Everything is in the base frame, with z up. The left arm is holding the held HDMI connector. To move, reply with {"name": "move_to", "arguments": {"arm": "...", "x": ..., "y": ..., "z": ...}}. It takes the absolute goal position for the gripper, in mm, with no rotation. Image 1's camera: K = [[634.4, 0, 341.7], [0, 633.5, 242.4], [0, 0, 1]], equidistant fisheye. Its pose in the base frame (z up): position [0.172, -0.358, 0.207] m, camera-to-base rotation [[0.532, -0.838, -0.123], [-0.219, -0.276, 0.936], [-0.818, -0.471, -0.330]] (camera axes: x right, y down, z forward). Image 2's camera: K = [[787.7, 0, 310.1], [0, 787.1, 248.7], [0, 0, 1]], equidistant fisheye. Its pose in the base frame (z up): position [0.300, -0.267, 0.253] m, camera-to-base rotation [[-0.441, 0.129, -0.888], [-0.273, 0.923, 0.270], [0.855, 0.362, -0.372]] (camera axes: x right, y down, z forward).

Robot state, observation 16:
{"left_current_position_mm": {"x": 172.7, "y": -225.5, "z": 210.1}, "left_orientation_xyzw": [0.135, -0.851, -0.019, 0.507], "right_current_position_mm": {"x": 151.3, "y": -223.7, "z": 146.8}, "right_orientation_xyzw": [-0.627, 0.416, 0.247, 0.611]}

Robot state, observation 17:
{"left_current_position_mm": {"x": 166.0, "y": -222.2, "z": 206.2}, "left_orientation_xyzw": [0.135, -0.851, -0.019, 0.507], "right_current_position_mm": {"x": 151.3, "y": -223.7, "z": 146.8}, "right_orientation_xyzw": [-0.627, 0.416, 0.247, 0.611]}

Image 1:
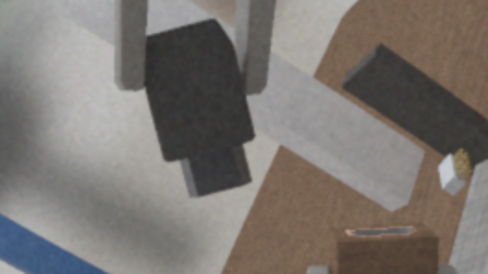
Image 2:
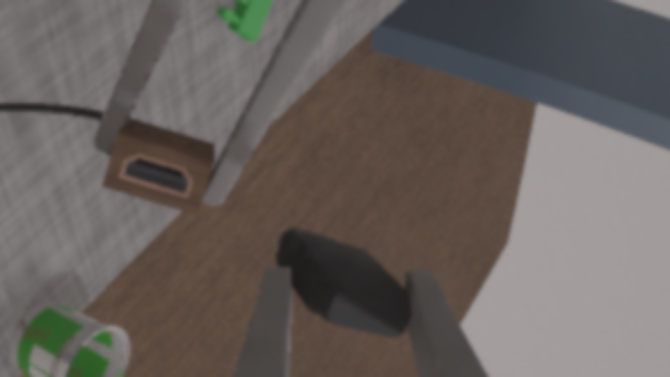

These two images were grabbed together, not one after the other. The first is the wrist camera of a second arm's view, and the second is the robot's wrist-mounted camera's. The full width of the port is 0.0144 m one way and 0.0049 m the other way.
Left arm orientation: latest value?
[0.135, -0.851, -0.019, 0.507]
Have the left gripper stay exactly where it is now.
{"name": "move_to", "arguments": {"arm": "left", "x": 166.0, "y": -222.2, "z": 206.2}}
